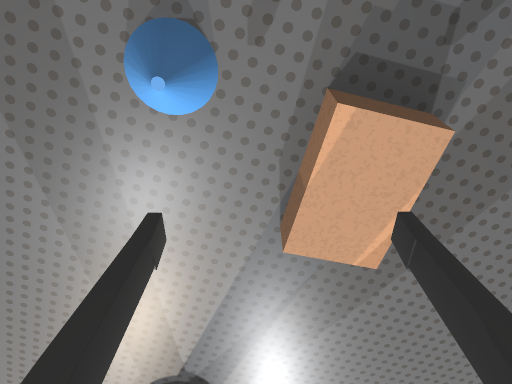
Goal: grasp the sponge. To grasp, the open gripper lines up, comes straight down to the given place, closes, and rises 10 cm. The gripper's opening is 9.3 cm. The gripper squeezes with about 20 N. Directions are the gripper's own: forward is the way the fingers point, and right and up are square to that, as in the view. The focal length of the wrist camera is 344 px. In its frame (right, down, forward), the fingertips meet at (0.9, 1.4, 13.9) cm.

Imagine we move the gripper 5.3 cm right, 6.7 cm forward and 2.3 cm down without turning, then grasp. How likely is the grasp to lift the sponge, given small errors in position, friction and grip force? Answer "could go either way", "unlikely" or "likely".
likely

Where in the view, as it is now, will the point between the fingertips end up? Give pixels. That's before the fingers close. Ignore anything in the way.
(359, 189)

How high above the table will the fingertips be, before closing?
2.3 cm

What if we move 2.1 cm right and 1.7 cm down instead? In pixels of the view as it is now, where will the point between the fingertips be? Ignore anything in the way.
(327, 257)

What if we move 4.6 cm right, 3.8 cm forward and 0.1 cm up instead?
(367, 178)
